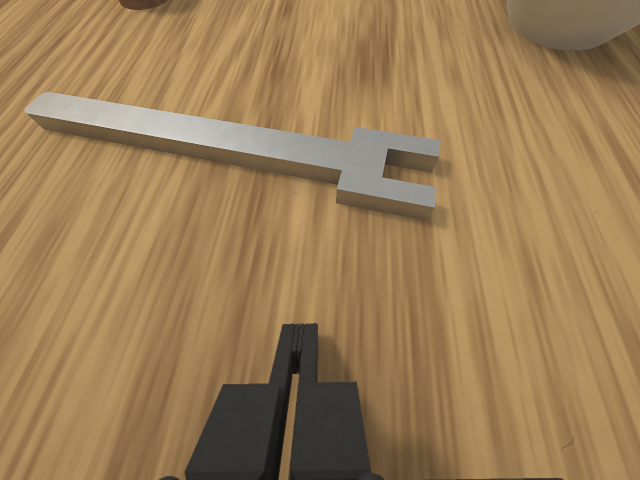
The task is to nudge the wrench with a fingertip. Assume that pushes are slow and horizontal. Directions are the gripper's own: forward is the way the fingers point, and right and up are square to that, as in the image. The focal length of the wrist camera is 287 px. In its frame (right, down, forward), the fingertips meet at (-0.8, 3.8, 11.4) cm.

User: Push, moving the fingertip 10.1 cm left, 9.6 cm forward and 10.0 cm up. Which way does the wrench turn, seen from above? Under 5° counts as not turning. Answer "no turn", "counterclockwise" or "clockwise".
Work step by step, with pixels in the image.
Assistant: The push goes from (300, 334) to (143, 109).
In the image, it goes mostly up.
The center of mass is at (235, 144).
The push's line passes left of the center of mass.
Pushing up, left of the center of mass, turns it clockwise.
Answer: clockwise
